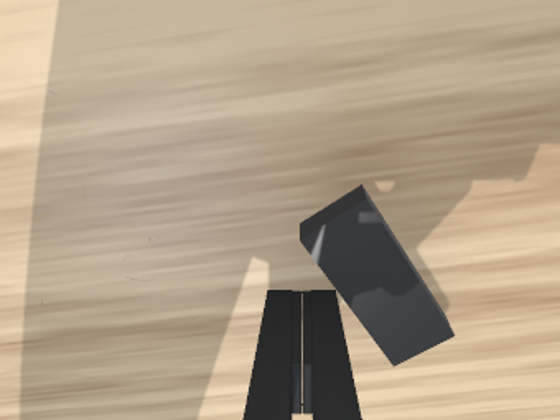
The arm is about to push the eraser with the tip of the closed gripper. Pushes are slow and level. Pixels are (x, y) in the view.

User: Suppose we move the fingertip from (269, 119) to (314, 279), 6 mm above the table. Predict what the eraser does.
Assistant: It slides, and turns counterclockwise by about 25° (seen from above).
